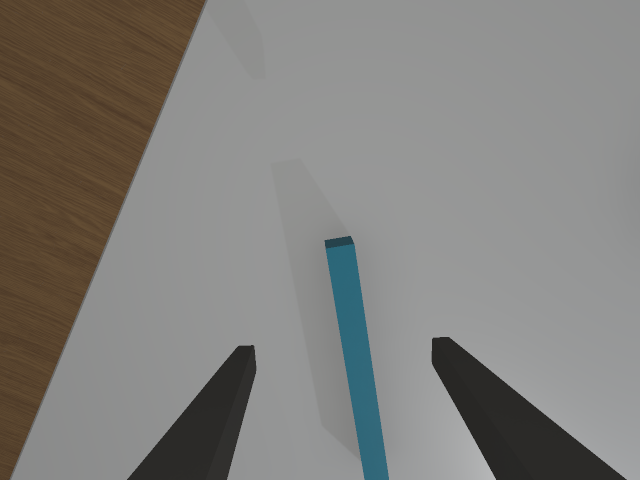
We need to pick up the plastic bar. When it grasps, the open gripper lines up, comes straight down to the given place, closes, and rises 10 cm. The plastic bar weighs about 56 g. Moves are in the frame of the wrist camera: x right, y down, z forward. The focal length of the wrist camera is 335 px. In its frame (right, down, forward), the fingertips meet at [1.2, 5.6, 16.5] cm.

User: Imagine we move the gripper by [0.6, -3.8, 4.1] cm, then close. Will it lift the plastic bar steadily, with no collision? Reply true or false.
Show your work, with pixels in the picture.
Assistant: Open fingertips: [278, 271] and [420, 266]
Their height above the table: 1.0 cm
Way in: clear.
The fingers overlap it by 1.1 cm from their tips.
Width at the pads: 1.7 cm
Once gripped, the pads press on it head-on.
Weight: about 56 g
Center of mass: [358, 368], 7.0 cm horizontally from the middle of where it's gripped
The pads can hold that.
Answer: true
